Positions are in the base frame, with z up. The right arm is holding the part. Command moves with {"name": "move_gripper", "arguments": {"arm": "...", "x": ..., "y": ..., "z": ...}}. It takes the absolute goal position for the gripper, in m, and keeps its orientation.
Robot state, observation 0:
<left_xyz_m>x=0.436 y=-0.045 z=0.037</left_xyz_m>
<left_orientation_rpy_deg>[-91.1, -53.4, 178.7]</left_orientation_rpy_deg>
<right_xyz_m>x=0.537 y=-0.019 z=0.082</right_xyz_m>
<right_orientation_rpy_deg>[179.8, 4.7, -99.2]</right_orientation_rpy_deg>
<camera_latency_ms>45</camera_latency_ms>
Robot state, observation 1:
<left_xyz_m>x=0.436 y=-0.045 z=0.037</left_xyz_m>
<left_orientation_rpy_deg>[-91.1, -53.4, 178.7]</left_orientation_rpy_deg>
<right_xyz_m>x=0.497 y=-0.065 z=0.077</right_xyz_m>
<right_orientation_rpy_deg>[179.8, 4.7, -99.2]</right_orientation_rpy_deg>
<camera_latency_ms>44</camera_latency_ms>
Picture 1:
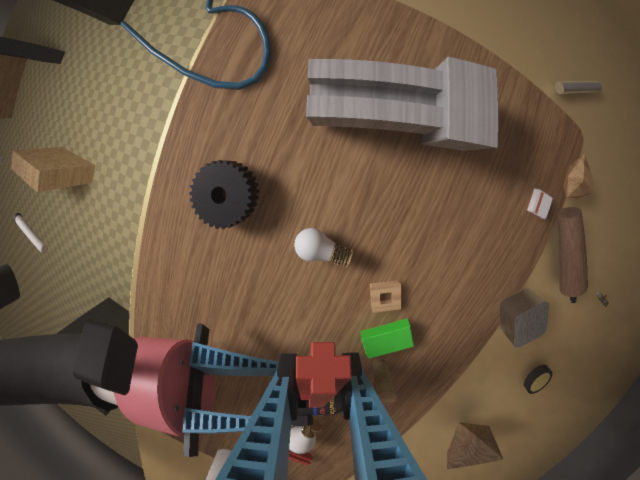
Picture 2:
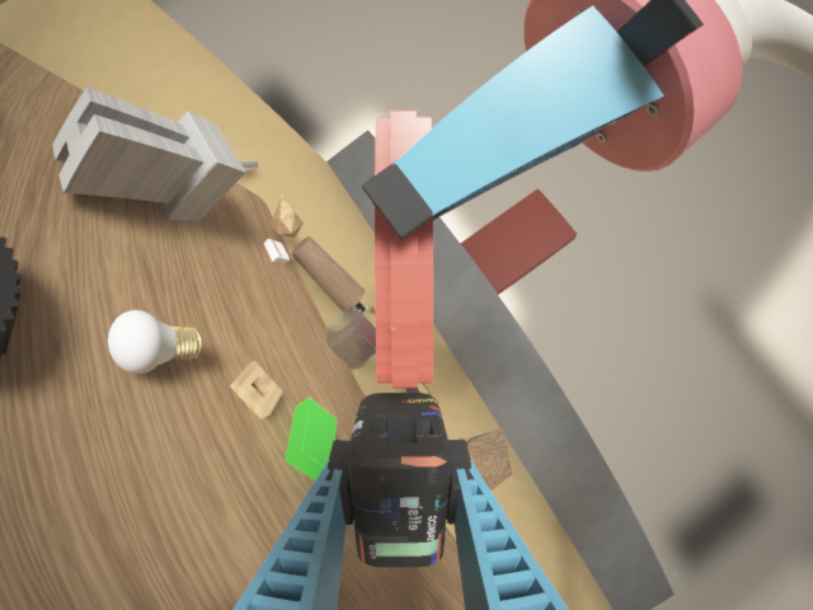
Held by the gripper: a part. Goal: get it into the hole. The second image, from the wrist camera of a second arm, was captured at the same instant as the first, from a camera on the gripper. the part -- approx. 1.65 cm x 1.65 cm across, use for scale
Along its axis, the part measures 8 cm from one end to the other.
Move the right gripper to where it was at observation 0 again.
{"name": "move_gripper", "arguments": {"arm": "right", "x": 0.537, "y": -0.019, "z": 0.082}}
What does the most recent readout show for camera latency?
44 ms
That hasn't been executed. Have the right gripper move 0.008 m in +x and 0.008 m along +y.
{"name": "move_gripper", "arguments": {"arm": "right", "x": 0.505, "y": -0.057, "z": 0.077}}
